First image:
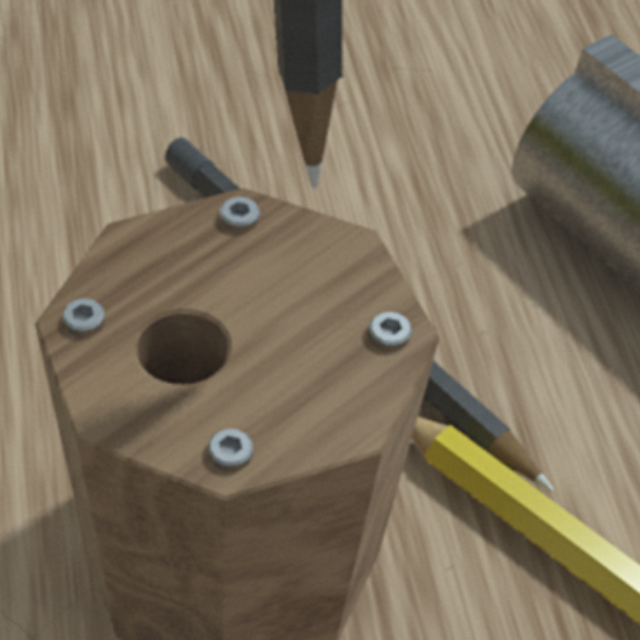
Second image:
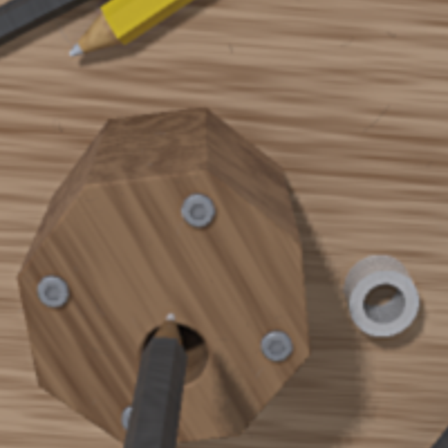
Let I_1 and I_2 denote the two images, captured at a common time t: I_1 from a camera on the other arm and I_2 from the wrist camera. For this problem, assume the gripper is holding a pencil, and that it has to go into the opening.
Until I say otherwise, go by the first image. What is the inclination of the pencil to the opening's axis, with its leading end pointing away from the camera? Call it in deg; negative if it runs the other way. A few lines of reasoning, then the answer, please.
Leading end at [314, 186]
20 mm back along its center line: [308, 37]
If it were straight, that would be at [329, 39]
The difference has a component of 2.5 px away from the camera
At about 5.65 px/mm, that's 2.5 / 5.65 = 0.4 mm
Its rear end leans asin(0.4 / 20) = 1° that way, so its leading end points towards the camera
Answer: -1
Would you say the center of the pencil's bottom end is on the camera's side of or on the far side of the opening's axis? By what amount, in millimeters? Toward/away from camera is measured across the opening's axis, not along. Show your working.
The first image: leading end at [314, 186], opening at [182, 346]
The second image: leading end at [171, 315], opening at [174, 356]
Let g be the gap along the axis, d the offset away from the first image's camera, and s the offset to the right in the first image
s ≈ 17.8 mm
In the first image it looks 19.4 mm out along the axis: 0.67 g + 0.74 d - 0.06 s = 19.4
In the second image it looks -1.0 mm across the axis (right is positive): -0.98 d + 0.19 s = -1.0
Solving: g = 25.6 mm, d = 4.5 mm
Answer: Far side, 4.5 mm
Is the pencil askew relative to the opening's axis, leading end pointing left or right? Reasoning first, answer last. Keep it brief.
Leading end at [314, 186]
20 mm back along its center line: [308, 37]
If it were straight, that would be at [329, 39]
The difference has a component of 20.7 px left
At about 8.86 px/mm, that's 20.7 / 8.86 = 2.3 mm
Its rear end leans asin(2.3 / 20) = 7° that way, so its leading end points right
Answer: Right
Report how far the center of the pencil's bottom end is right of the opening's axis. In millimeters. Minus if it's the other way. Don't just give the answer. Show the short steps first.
Leading end at [314, 186], opening at [182, 346]
Gap along the axis ≈ 25.8 mm
Pushed straight in, it lands at [299, 326]
Its miss has a component of 116.9 px right
Scale that way ≈ 6.55 px/mm
Offset = 116.9 / 6.55 = 17.8 mm
Answer: 17.8
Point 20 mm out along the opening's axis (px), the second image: [172, 395]
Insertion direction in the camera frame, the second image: [0.00, -0.44, 0.90]
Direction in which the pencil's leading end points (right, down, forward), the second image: [0.05, -0.53, 0.84]
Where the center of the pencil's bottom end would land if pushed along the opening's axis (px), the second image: [174, 271]
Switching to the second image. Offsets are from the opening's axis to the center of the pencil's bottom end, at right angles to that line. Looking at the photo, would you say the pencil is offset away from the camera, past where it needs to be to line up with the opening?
No
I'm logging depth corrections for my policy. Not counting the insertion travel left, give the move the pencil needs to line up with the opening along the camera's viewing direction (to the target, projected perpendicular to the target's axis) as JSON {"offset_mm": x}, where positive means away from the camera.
{"offset_mm": 18.3}
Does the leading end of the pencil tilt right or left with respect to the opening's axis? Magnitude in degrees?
Right, 2°
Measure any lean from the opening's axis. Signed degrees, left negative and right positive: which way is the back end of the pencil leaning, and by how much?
-2°
